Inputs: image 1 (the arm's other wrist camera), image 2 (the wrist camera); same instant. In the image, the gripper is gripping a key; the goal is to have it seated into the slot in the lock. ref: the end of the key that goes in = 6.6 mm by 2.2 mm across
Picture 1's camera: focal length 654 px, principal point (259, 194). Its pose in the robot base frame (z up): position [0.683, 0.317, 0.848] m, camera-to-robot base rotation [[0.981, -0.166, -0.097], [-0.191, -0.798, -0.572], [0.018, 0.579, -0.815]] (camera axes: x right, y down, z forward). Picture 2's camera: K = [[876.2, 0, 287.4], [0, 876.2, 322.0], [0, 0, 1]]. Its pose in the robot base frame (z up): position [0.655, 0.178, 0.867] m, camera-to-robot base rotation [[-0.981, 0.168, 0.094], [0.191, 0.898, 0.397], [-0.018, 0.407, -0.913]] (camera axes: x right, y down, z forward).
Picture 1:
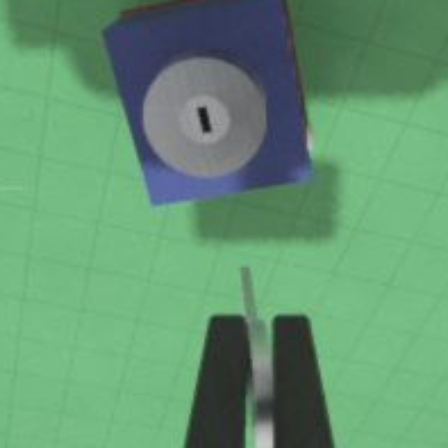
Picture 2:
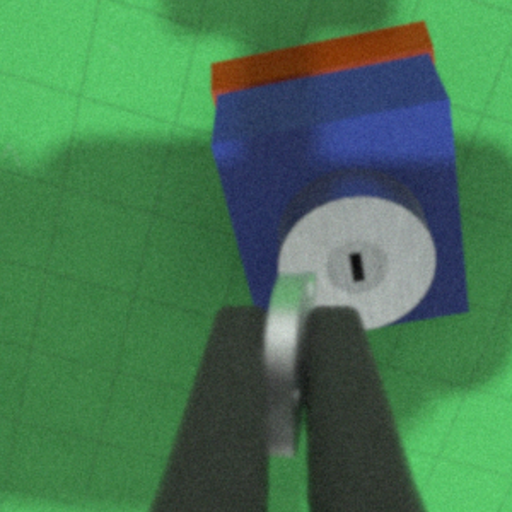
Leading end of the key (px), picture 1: (243, 270)
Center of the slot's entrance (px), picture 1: (204, 119)
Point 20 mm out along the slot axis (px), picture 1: (195, 147)
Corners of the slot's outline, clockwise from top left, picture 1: (196, 107), (206, 106), (212, 131), (202, 133)
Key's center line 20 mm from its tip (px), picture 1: (253, 342)
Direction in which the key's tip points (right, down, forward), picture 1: [-0.11, -0.59, 0.80]
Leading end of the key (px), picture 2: (310, 278)
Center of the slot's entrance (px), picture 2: (357, 267)
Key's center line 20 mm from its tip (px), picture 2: (296, 332)
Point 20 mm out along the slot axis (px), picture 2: (366, 325)
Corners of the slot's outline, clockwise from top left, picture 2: (348, 253), (360, 251), (365, 280), (353, 282)
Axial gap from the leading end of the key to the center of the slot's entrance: 37.5 mm
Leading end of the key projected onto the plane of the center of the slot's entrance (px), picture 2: (301, 170)
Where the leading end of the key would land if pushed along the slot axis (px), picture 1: (249, 197)
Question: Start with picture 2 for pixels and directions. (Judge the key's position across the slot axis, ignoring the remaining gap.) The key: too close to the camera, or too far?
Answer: Too close
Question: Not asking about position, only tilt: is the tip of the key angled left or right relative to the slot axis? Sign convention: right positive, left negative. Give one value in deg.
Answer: +6
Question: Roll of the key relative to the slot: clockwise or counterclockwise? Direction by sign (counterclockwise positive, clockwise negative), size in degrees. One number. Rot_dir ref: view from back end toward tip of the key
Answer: -11
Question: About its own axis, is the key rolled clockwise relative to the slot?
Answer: Yes
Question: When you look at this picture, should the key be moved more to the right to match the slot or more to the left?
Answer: right
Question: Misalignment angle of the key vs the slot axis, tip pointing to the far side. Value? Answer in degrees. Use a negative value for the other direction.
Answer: +13
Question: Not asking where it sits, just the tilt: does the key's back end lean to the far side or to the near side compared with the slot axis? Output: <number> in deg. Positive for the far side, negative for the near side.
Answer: -13
